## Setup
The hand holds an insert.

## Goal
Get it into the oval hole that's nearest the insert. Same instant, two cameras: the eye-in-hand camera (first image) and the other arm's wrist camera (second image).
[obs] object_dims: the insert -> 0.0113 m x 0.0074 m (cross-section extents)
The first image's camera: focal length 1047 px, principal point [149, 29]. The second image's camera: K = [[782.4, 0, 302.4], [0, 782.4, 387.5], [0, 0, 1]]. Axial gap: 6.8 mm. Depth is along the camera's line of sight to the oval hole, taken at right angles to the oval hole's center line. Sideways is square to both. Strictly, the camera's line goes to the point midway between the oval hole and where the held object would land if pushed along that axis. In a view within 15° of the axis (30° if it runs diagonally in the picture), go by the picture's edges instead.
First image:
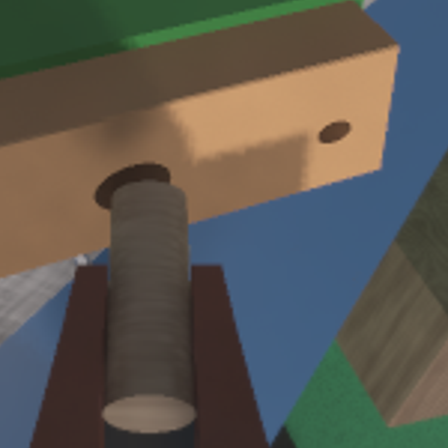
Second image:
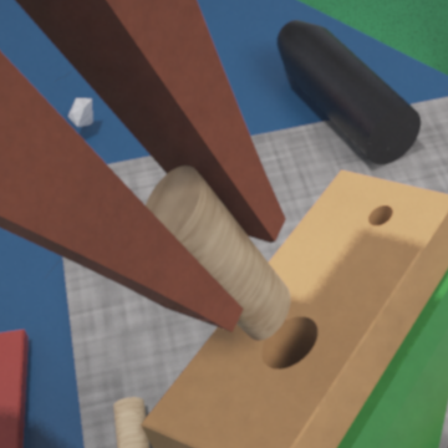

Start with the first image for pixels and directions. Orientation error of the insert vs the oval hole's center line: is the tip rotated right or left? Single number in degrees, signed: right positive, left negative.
21
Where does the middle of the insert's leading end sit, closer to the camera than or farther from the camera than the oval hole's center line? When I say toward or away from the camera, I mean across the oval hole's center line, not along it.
closer
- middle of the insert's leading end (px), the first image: [149, 199]
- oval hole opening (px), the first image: [133, 187]
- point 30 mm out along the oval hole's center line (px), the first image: [212, 327]
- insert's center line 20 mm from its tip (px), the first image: [149, 304]
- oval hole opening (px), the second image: [290, 342]
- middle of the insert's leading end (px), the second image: [267, 310]
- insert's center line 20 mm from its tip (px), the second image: [222, 260]
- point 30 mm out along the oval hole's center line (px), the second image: [257, 209]
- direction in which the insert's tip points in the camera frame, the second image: [0.30, 0.29, 0.91]
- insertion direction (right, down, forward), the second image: [0.15, 0.61, 0.78]
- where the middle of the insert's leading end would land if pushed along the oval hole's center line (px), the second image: [274, 336]
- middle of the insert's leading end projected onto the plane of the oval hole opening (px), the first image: [133, 171]
